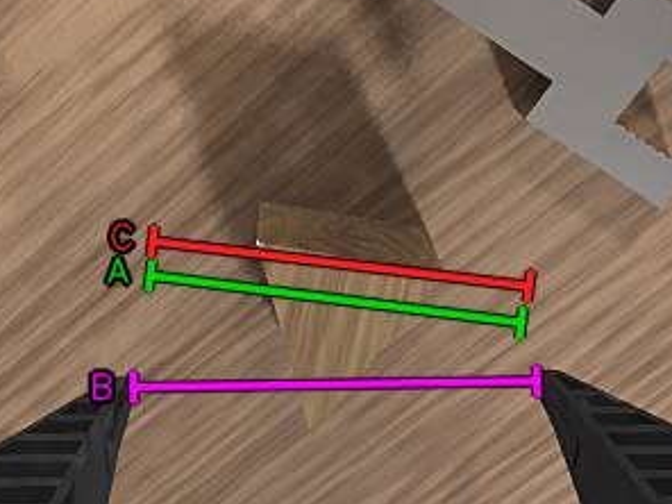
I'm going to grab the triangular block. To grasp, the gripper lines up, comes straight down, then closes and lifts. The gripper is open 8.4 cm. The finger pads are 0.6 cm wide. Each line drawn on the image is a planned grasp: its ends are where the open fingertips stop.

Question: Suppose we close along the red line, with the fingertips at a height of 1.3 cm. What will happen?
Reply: It's held firmly, and lifts cleanly.
